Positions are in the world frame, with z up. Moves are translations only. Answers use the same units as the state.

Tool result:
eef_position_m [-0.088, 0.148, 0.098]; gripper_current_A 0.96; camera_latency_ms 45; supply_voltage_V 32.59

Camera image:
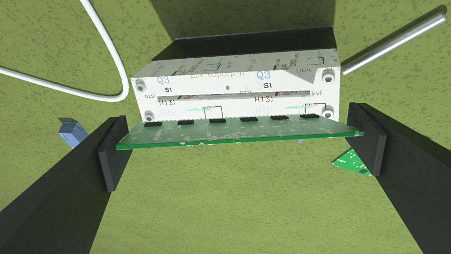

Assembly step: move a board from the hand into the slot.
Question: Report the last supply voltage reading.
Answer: 32.59 V
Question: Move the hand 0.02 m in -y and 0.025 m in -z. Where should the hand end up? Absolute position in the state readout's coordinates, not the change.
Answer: [-0.088, 0.128, 0.073]
